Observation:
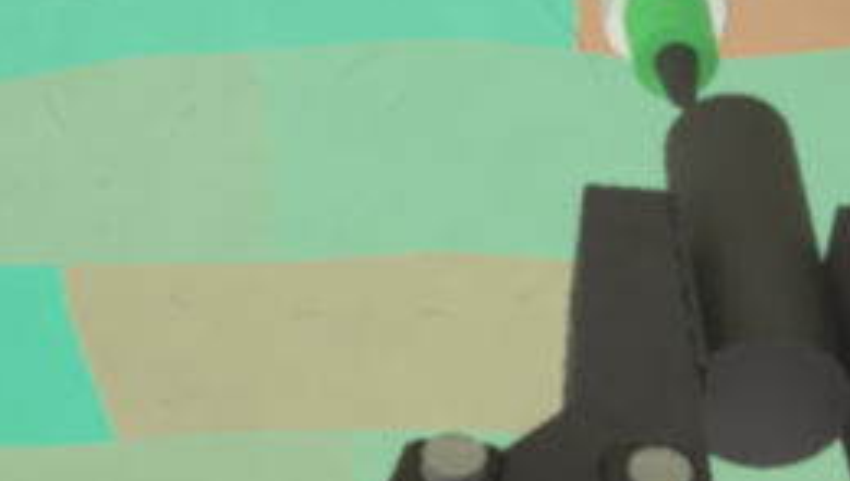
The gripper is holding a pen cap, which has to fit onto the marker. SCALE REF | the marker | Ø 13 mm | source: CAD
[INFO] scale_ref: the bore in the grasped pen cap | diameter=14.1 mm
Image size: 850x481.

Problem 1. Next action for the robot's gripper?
Tilt the pen cap's tail end 3.0° to the right and 2.7° away from the viewer, pivoting on its leading end. Move the pen cap 4 mm to the left and 2 mm toward the viewer. Then push it straight on.
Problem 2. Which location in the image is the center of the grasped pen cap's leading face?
(728, 148)
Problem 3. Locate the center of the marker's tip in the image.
(683, 96)
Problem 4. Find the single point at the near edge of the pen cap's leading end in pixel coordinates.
(715, 93)
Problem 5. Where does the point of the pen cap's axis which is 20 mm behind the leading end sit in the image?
(741, 238)
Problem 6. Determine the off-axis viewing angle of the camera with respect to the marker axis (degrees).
30.4
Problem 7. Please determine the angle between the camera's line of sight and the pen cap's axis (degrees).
30.4
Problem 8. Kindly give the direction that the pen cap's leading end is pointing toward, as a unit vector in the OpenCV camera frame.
[0.07, -0.52, 0.85]
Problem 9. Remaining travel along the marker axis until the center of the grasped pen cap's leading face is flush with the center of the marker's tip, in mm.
12 mm
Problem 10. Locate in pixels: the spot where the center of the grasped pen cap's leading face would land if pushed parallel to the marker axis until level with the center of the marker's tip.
(715, 100)
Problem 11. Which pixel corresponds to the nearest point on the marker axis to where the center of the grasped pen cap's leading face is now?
(693, 144)
